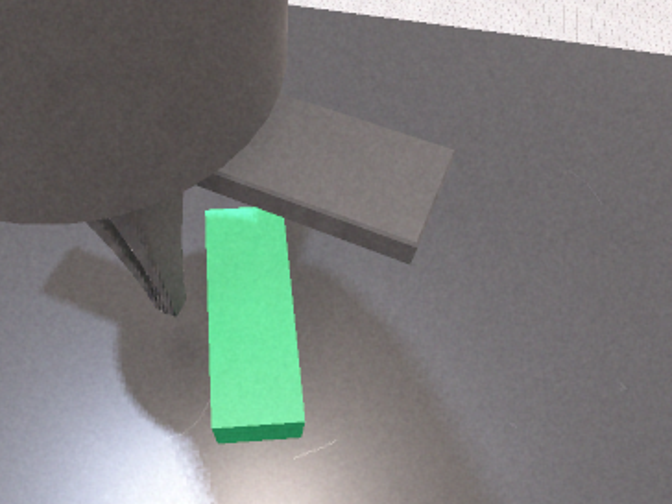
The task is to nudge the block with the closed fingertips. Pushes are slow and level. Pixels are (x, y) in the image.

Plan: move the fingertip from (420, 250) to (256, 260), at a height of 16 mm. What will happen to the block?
It slides, and turns counterclockwise by about 20° (seen from above).
